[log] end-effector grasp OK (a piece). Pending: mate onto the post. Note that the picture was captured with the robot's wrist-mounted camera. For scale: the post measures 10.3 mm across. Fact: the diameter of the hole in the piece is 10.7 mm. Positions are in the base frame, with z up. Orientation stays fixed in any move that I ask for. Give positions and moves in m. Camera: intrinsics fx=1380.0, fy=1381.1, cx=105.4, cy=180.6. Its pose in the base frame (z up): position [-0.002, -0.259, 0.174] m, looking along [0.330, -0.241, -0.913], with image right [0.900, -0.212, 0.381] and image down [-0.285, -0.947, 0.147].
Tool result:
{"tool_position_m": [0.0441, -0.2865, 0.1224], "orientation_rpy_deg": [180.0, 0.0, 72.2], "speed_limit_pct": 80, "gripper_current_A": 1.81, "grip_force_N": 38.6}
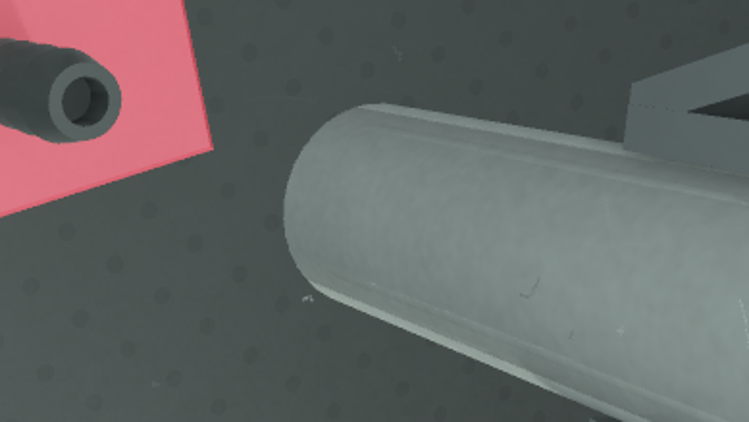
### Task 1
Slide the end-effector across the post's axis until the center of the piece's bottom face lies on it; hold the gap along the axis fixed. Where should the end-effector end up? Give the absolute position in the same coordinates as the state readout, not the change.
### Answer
[0.0453, -0.2850, 0.1224]
